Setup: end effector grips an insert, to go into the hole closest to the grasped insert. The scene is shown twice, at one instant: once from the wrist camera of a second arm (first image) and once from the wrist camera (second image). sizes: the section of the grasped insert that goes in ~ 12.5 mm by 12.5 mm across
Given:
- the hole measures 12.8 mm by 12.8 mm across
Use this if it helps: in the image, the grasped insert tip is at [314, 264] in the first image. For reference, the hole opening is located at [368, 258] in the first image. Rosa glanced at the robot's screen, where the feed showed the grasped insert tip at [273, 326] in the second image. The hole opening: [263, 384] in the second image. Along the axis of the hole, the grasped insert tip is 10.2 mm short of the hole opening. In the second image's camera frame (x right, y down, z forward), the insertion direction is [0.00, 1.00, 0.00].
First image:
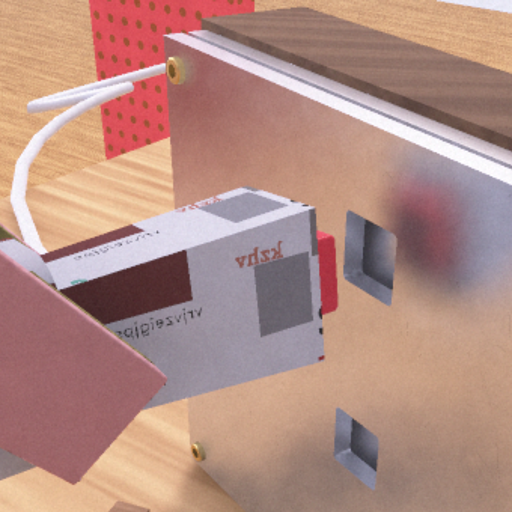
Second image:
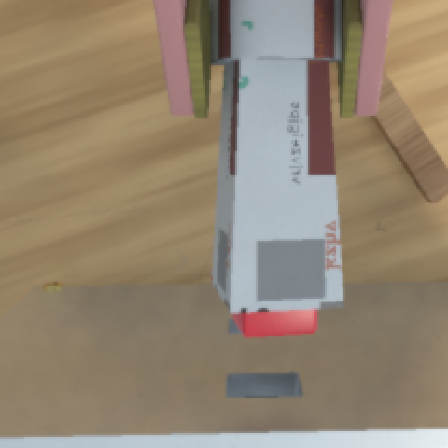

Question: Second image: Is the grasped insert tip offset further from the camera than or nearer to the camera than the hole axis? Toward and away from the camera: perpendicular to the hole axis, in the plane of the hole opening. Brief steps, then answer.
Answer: The second image: tip at [273, 326], hole at [263, 384]
The first image: tip at [314, 264], hole at [368, 258]
Let g be the gap along the axis, d the offset away from the second image's camera, and s the offset to the right in the second image
s ≈ 1.6 mm
In the second image it looks 9.4 mm out along the axis: 0.95 g + 0.31 d = 9.4
In the first image it looks -1.7 mm across the axis (down is positive): 0.82 d - 0.57 s = -1.7
Solving: g = 10.2 mm, d = -1.0 mm
So: Nearer
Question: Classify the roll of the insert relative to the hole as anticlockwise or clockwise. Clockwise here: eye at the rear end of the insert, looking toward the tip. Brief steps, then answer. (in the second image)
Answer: Across its tip, its midline runs from [238, 328] to [307, 324]
Matched to the hole, that would run from [238, 327] to [308, 326]
So it's rolled about 8° anticlockwise
So: Anticlockwise
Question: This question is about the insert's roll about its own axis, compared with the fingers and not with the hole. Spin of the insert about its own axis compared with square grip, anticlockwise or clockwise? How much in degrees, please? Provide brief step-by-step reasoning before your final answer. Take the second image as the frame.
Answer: Across its tip, its midline runs from [238, 328] to [307, 324]
Square in the fingers, that would run from [238, 326] to [308, 326]
So it's rolled about 11° anticlockwise
So: Anticlockwise, 11°
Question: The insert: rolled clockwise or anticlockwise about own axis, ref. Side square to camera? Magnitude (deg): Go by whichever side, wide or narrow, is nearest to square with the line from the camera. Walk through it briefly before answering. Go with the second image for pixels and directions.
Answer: Across its tip, its midline runs from [238, 328] to [307, 324]
Square to the camera, that would run from [238, 326] to [308, 326]
So it's rolled about 11° anticlockwise
So: Anticlockwise, 11°
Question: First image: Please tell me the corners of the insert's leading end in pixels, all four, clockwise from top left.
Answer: [289, 220], [334, 236], [338, 308], [295, 289]
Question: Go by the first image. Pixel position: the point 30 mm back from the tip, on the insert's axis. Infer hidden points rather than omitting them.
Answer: [145, 315]
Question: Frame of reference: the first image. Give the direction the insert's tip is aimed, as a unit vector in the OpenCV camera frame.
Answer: [0.79, -0.33, 0.52]
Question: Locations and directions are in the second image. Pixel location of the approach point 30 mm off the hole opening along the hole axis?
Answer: [263, 209]
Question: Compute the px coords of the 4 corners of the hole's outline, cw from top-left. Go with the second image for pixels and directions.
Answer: [226, 373], [298, 372], [304, 396], [225, 398]
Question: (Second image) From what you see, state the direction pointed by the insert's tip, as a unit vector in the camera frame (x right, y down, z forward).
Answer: [0.00, 1.00, 0.00]
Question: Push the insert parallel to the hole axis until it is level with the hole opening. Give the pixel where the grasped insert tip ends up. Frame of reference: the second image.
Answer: [273, 386]
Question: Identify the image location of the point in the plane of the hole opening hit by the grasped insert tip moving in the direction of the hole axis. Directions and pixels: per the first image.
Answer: [362, 249]
